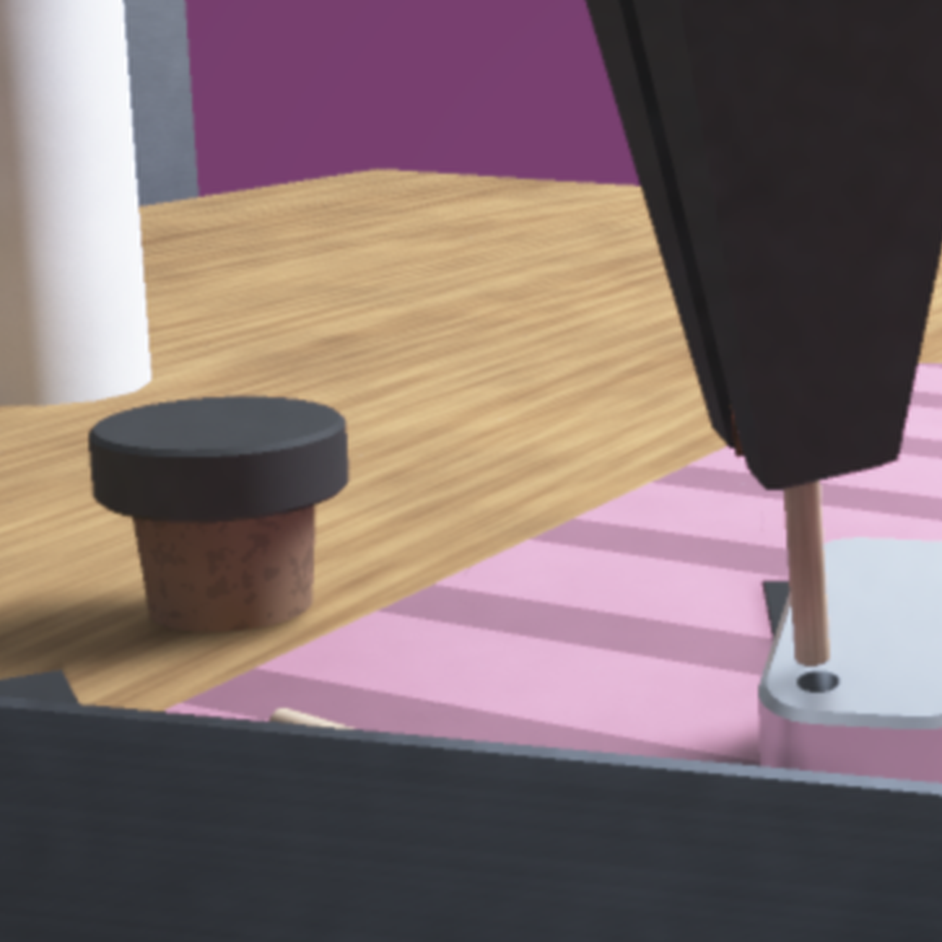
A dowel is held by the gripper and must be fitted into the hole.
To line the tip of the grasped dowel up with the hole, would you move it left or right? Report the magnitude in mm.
right, 0.7 mm

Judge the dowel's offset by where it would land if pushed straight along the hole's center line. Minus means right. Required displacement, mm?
-0.7 mm

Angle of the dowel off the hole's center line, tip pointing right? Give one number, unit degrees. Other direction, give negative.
2.1

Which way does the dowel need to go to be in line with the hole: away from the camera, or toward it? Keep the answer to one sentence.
It needs to go toward the camera.

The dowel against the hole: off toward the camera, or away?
away

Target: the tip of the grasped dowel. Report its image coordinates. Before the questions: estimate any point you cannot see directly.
(812, 657)

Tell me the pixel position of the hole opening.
(818, 681)

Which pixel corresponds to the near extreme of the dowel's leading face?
(812, 666)

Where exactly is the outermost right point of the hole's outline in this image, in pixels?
(840, 681)

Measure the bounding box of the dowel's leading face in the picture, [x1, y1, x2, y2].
[794, 647, 830, 666]

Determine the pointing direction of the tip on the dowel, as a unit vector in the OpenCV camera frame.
[0.03, 0.90, 0.44]

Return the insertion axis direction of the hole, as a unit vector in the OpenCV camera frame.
[0.00, 0.91, 0.41]

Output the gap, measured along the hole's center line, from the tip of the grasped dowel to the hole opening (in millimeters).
2.3 mm

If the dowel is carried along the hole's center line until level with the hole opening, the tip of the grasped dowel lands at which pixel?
(813, 672)

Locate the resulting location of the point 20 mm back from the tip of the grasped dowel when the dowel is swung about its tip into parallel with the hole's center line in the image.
(809, 519)
